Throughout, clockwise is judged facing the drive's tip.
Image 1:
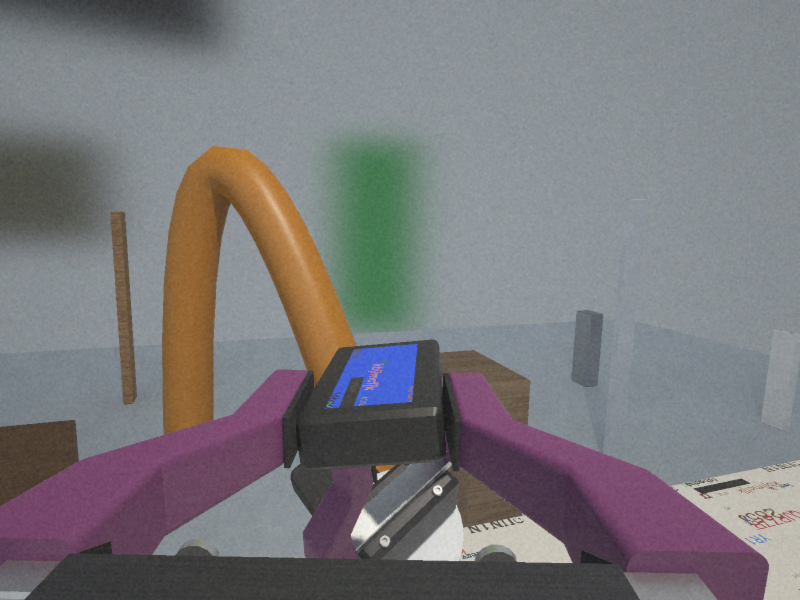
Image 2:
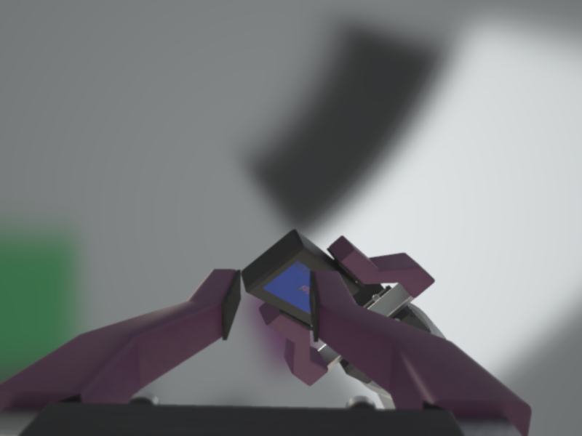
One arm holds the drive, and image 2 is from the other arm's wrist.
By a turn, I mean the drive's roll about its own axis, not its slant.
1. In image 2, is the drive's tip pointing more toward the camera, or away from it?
Toward
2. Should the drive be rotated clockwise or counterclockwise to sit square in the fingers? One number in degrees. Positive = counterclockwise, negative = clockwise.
7
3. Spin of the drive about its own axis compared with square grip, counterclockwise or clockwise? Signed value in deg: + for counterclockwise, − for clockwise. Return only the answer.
-7
